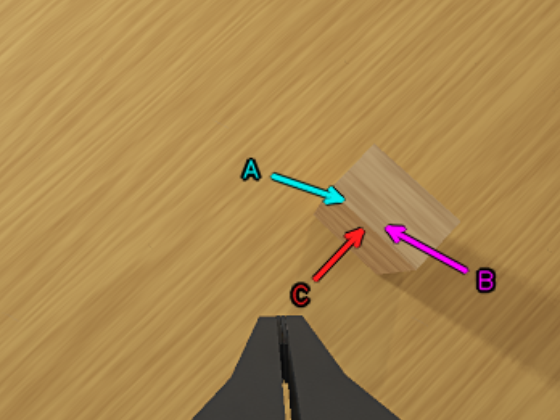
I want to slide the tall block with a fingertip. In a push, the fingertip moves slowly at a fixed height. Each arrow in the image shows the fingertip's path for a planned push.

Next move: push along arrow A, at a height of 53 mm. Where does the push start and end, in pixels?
From (273, 176) to (340, 199)

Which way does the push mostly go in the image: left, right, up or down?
right

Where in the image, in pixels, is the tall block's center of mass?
(375, 217)

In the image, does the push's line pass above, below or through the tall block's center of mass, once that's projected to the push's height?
Through it

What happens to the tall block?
It slides along with almost no turn.
